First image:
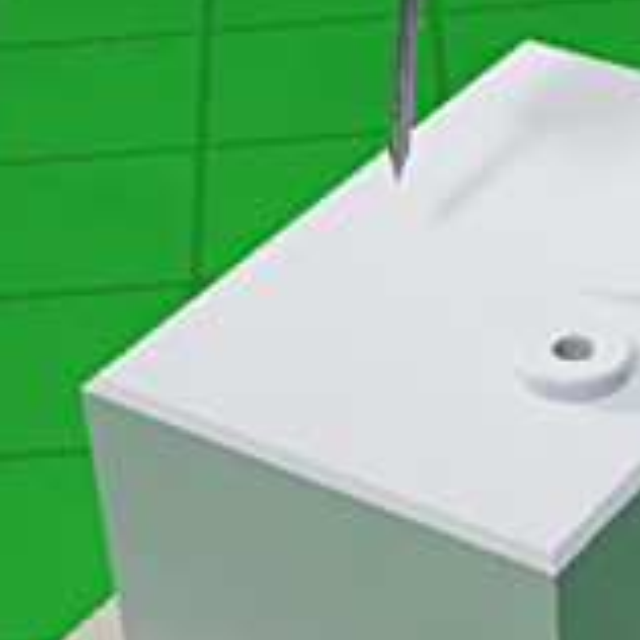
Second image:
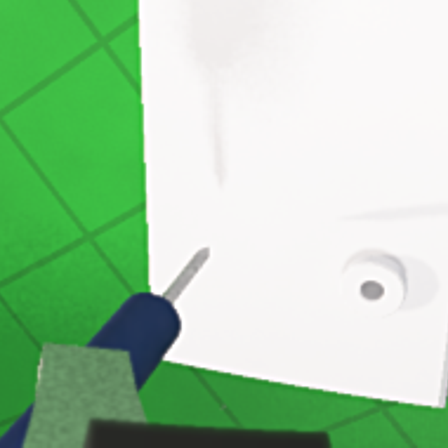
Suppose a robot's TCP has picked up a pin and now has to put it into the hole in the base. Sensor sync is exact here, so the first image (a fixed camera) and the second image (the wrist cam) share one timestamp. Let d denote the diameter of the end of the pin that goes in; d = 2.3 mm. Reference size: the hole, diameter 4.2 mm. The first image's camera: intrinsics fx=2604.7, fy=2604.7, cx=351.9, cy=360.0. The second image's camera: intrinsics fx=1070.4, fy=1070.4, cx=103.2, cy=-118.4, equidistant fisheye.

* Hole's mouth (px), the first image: (574, 347)
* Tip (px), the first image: (397, 180)
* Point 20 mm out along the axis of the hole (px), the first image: (568, 172)
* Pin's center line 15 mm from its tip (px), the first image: (405, 47)
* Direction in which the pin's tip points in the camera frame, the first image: [-0.05, 0.86, 0.50]
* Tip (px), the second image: (208, 247)
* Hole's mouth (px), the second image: (372, 291)
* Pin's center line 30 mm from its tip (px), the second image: (147, 324)
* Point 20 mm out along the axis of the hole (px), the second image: (345, 360)
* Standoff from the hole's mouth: 7 mm
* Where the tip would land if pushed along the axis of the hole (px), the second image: (221, 228)
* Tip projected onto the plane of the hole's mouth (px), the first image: (401, 233)
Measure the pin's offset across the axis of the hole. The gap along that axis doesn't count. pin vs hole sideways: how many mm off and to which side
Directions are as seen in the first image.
17 mm, left
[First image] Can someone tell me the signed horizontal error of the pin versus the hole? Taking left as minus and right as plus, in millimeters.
-17 mm
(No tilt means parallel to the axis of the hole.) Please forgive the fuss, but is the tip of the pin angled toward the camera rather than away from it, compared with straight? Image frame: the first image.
Yes
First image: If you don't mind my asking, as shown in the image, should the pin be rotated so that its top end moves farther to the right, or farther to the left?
Its top end should move 7° farther to the left.
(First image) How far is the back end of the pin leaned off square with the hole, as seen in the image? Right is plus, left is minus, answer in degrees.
7°
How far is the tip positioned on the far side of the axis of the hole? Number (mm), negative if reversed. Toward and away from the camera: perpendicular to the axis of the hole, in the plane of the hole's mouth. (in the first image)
23
